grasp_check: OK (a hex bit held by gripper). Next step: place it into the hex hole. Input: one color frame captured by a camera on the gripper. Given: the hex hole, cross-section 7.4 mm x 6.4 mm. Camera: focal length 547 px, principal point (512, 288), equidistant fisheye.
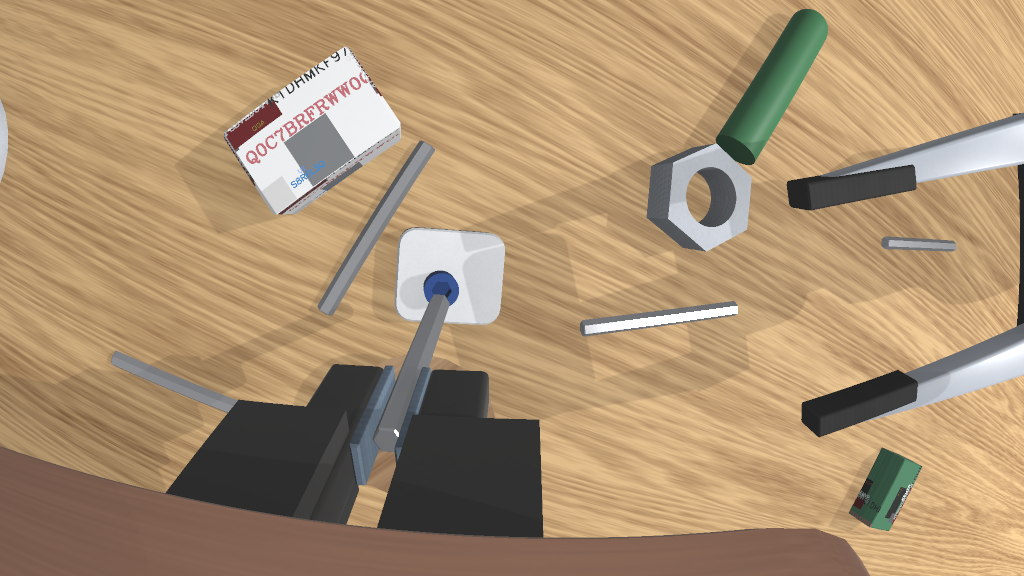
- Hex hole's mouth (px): (441, 290)
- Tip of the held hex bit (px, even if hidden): (439, 302)
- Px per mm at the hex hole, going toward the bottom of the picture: 2.8
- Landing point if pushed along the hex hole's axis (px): (436, 295)

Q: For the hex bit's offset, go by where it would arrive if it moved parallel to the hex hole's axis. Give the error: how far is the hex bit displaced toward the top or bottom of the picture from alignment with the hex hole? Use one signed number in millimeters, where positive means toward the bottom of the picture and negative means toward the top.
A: +2 mm

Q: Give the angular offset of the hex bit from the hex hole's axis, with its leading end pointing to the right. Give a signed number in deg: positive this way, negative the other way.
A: 12

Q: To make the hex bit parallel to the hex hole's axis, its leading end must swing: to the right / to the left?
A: Left

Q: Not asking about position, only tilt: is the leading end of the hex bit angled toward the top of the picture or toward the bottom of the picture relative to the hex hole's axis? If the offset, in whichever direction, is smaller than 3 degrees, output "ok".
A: Up

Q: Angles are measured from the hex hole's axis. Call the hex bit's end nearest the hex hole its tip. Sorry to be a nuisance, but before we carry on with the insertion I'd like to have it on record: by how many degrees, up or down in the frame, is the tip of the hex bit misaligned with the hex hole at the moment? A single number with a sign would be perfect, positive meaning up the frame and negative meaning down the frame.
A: +12°
